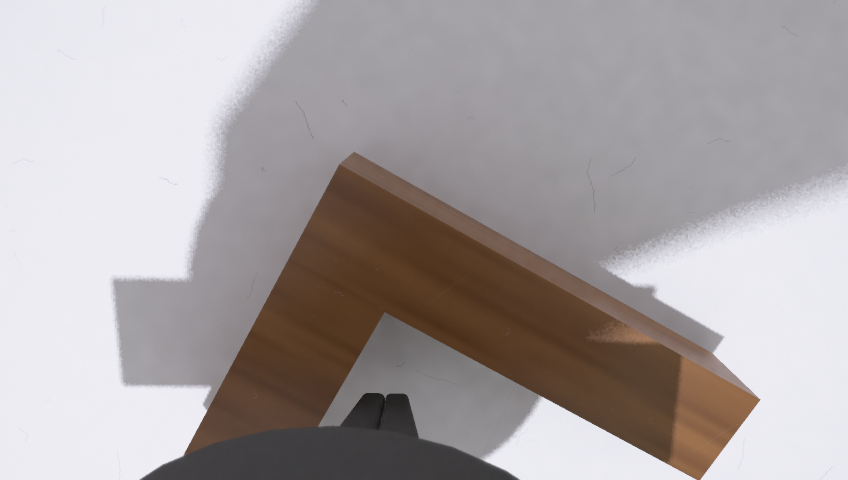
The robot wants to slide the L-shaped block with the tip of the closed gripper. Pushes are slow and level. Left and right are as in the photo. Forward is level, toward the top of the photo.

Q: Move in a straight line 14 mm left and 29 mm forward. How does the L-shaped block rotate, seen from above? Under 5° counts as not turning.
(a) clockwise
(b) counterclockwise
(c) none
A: a

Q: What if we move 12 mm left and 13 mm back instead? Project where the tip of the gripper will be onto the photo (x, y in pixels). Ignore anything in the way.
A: (334, 452)
